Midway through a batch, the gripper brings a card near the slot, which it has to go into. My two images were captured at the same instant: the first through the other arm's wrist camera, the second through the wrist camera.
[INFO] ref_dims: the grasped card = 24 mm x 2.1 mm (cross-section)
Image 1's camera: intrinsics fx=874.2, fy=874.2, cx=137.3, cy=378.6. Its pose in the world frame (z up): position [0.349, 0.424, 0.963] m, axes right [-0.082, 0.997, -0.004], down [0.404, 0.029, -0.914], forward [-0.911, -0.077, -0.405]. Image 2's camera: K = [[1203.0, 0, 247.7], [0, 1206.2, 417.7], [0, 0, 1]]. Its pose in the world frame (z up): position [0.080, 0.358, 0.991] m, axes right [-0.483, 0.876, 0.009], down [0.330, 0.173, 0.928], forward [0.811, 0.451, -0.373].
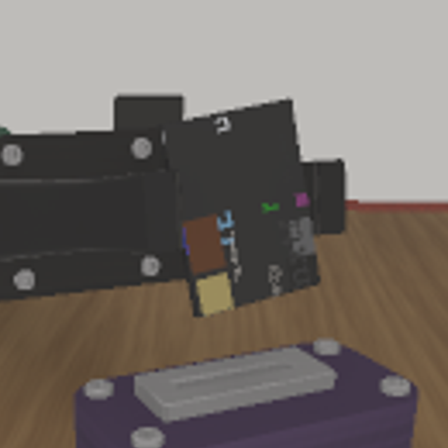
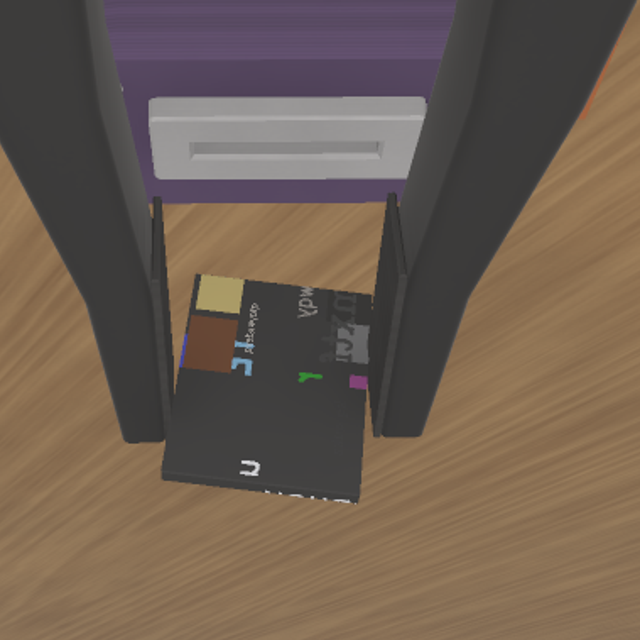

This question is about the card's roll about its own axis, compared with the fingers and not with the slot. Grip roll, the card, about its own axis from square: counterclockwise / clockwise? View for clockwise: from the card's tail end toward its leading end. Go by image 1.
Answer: clockwise
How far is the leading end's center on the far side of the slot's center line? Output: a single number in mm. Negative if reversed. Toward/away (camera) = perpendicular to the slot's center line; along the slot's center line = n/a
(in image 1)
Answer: -6.7
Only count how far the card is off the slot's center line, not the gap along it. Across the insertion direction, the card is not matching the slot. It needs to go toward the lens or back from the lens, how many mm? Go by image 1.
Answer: Back from the lens, 6.7 mm.
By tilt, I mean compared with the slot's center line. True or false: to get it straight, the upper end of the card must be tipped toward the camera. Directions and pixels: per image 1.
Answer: True
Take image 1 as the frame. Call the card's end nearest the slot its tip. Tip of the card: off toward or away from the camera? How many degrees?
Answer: Toward, 8°
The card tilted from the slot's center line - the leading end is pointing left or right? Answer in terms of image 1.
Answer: right
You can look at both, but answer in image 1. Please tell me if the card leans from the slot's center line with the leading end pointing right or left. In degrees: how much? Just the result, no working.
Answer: right, 13°
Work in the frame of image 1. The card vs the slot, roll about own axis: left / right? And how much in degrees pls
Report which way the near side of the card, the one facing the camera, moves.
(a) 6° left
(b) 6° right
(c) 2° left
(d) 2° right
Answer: c
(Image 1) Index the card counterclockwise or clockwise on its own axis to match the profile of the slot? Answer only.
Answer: counterclockwise
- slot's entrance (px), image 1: [235, 373]
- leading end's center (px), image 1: [258, 300]
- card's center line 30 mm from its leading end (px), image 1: [227, 123]
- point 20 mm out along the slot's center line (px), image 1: [239, 270]
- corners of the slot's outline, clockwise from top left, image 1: [172, 381], [287, 359], [295, 365], [179, 387]
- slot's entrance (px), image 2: [286, 151]
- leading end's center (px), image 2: [283, 288]
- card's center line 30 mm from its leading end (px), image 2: [261, 474]
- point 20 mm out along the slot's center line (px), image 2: [289, 282]
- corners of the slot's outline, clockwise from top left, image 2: [193, 144], [379, 144], [377, 157], [194, 157]
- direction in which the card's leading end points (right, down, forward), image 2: [0.11, -0.81, 0.58]
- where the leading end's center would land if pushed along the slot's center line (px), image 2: [281, 182]
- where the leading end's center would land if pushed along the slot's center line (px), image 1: [253, 388]
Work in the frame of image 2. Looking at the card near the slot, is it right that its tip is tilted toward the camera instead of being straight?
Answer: No
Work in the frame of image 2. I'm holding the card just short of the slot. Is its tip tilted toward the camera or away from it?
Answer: Away from the camera.
